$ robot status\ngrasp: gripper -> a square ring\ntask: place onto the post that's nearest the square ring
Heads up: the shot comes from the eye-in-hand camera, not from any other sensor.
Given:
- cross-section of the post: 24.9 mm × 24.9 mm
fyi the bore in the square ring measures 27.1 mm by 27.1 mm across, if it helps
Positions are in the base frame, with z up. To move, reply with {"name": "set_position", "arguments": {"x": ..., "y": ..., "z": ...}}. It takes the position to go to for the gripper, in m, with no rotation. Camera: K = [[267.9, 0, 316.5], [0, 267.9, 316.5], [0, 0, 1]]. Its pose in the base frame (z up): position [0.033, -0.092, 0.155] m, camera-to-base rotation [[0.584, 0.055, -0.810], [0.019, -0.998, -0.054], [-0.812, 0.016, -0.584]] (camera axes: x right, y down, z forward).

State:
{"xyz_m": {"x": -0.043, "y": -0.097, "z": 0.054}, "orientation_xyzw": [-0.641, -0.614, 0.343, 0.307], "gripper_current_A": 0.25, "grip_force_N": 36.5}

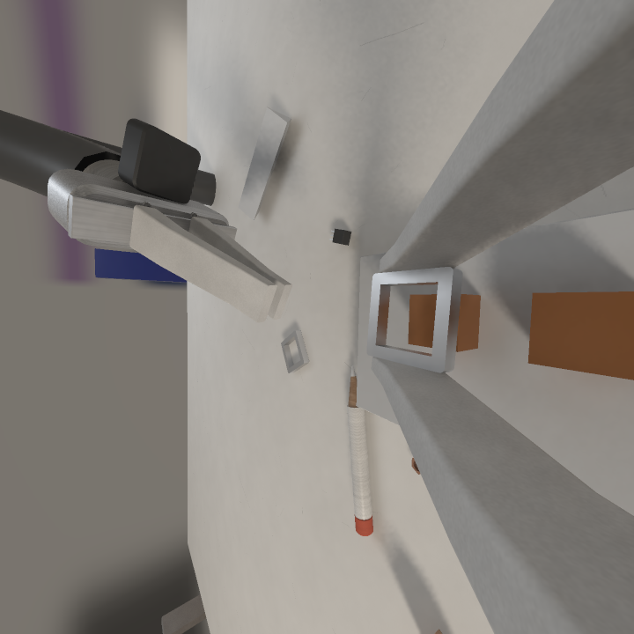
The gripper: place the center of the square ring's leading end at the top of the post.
{"name": "set_position", "arguments": {"x": -0.045, "y": -0.099, "z": 0.036}}
